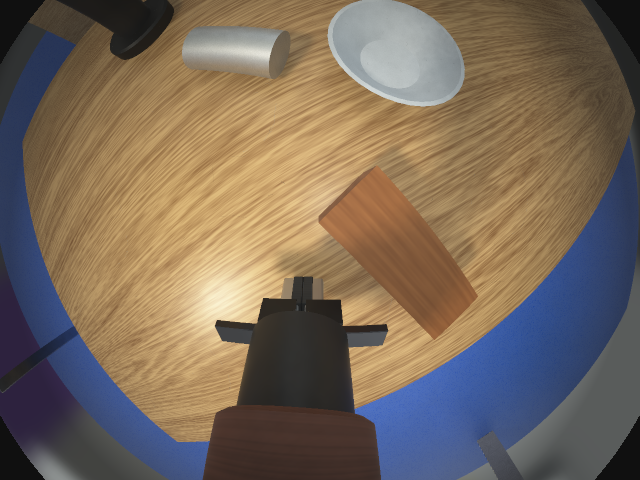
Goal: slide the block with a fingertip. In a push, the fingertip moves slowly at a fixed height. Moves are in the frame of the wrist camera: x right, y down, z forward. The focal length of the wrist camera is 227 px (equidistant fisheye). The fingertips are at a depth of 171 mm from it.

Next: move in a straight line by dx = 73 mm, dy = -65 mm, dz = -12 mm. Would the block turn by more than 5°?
Yes.
